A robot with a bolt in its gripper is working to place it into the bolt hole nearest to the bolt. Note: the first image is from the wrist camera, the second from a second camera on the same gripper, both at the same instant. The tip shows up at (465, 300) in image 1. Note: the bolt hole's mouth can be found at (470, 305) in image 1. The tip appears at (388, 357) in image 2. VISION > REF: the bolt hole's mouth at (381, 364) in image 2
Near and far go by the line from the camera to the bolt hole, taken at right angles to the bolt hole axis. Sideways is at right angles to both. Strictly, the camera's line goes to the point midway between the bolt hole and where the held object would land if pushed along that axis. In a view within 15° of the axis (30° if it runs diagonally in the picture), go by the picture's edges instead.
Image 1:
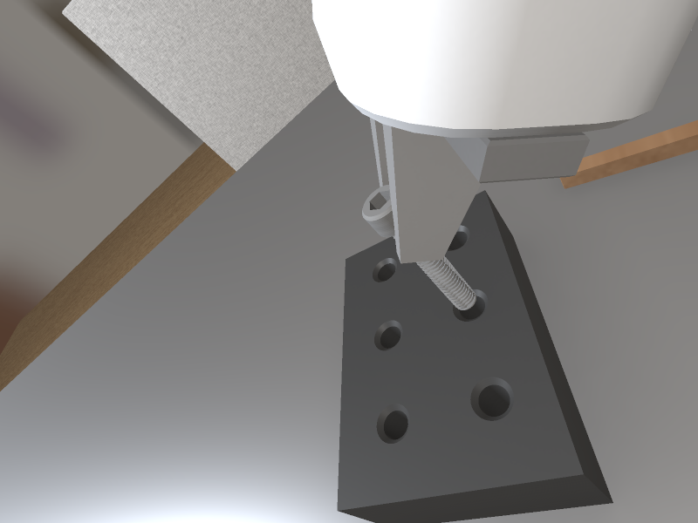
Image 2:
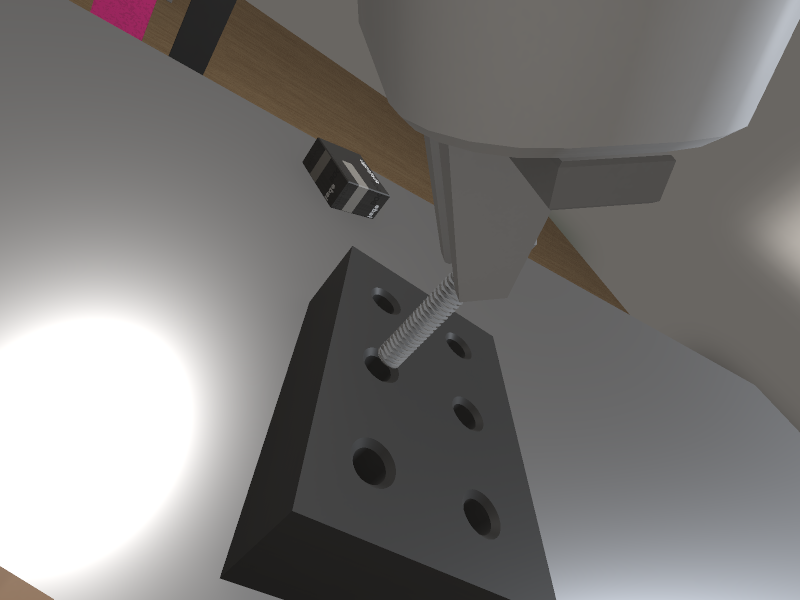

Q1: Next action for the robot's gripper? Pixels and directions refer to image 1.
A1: It's lined up and straight, so guide it straight in.
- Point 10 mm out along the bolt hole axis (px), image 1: (457, 290)
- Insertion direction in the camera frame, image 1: [0.59, 0.56, 0.58]
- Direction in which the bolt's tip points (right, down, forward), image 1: [0.60, 0.56, 0.57]
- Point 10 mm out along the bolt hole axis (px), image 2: (402, 343)
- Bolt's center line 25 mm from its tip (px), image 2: (444, 300)
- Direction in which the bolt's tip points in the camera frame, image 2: [-0.60, 0.66, 0.46]
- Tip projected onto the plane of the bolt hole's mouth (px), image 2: (381, 364)
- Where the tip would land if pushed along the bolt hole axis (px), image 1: (469, 305)

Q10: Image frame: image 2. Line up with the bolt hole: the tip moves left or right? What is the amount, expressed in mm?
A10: 0 mm
